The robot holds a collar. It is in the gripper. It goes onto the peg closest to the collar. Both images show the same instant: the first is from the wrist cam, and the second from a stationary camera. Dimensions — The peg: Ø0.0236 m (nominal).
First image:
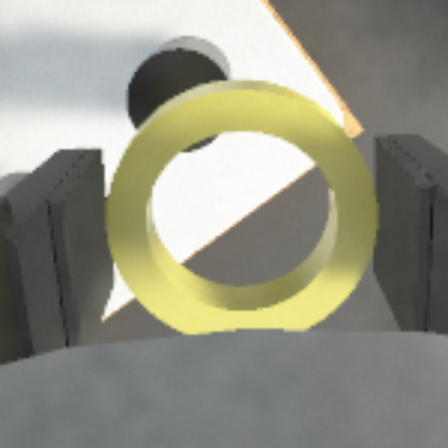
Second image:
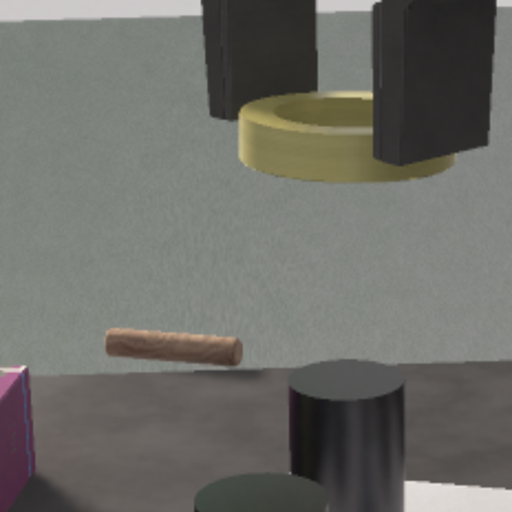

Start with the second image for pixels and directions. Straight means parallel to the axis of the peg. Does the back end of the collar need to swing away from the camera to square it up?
No
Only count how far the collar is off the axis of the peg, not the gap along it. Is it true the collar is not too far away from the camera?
No
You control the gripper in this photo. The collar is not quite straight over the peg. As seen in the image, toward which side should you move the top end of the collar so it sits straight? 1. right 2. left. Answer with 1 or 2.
2
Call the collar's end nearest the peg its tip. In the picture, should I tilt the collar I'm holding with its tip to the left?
No
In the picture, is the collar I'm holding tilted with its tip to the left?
Yes
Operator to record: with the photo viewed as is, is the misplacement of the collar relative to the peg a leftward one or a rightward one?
Rightward
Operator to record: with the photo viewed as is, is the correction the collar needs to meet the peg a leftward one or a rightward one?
Leftward
